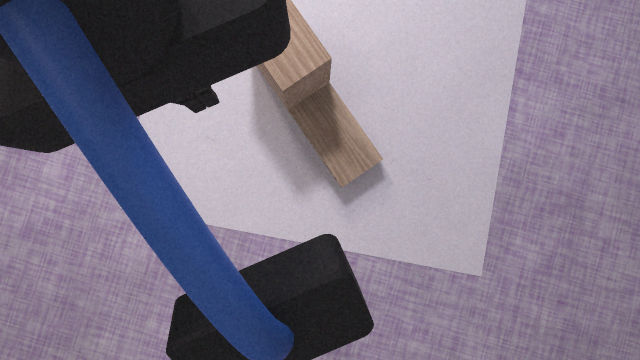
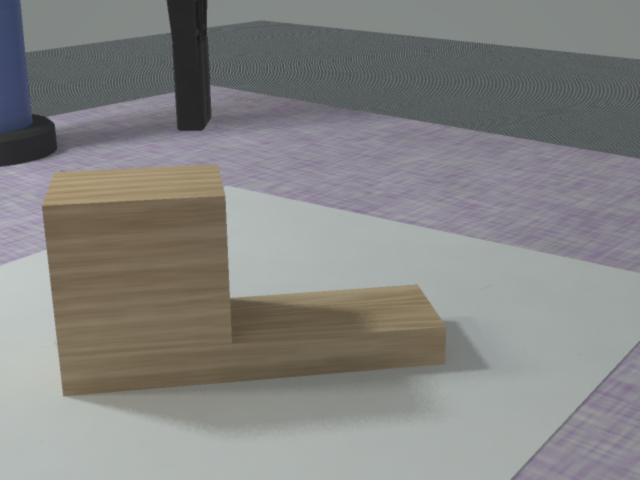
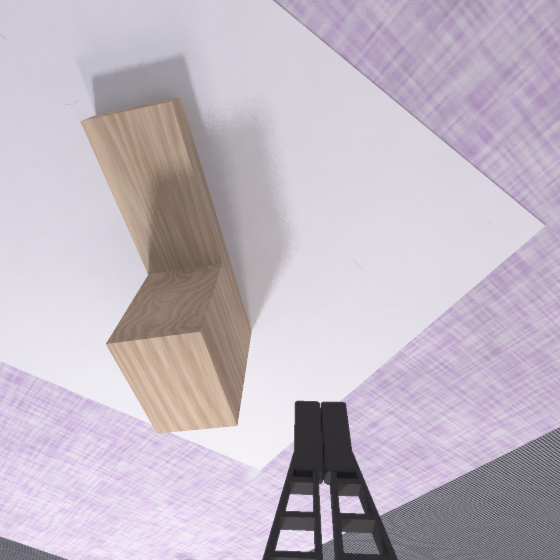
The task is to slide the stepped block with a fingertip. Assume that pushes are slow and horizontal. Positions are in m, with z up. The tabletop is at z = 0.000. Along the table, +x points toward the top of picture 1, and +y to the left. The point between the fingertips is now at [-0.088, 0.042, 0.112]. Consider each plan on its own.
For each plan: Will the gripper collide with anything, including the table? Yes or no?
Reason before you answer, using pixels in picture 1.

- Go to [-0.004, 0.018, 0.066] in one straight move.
Path of the gripper's tip: [205, 102] to [255, 9]
Height above the table: 0.112 m to 0.066 m
After 0.081 m, a finger hits the stepped block at [244, 19].
Answer: Yes

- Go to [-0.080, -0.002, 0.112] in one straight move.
Path of the gripper's tip: [205, 102] to [274, 90]
Height above the table: 0.112 m to 0.112 m
Nothing is in the way.
Answer: No
